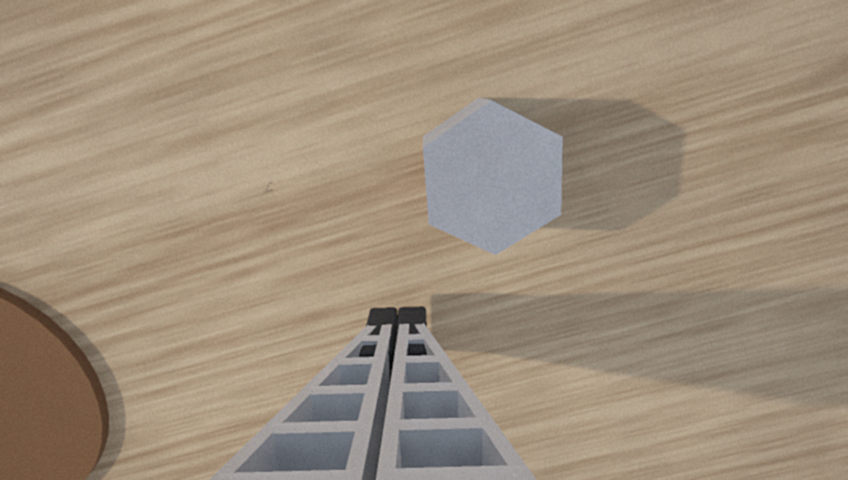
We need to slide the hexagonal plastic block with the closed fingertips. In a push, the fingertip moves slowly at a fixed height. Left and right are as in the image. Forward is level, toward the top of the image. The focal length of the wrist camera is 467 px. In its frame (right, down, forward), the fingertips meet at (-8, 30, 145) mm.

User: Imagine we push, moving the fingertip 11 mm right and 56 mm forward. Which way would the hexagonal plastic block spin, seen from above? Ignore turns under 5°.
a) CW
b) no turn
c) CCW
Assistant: a

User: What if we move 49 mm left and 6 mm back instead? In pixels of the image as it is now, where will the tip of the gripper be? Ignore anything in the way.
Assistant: (245, 353)
